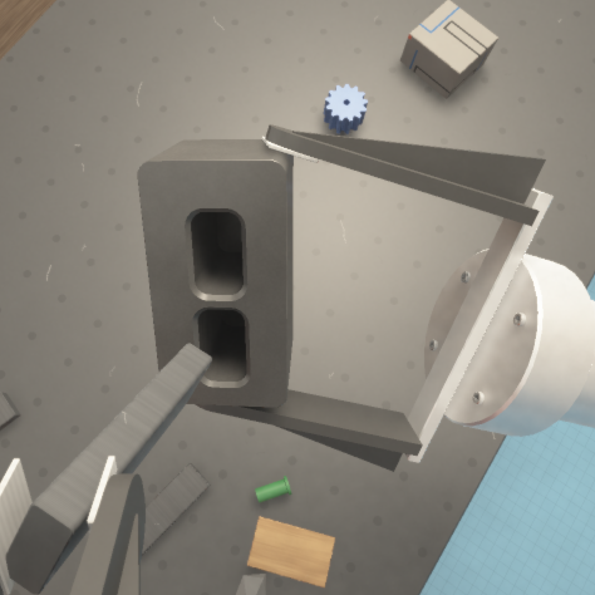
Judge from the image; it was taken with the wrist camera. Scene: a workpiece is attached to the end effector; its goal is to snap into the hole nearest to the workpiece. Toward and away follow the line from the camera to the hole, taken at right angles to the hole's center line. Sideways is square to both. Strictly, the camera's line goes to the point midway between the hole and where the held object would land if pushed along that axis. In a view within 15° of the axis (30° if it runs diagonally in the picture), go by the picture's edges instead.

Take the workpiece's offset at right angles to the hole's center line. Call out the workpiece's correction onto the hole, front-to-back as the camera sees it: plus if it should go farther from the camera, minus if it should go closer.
-4.2 mm
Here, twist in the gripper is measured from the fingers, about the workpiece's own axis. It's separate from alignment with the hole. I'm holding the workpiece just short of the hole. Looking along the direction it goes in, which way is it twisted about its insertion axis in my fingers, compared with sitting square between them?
Clockwise
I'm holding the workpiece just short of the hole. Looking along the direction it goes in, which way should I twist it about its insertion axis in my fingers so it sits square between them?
Counterclockwise
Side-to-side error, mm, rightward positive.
-8.0 mm
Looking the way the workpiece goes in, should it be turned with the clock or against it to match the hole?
Against it
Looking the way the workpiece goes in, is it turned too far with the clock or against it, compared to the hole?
With it
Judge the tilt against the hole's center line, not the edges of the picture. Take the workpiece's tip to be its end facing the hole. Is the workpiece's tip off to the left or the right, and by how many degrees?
The right, 10°
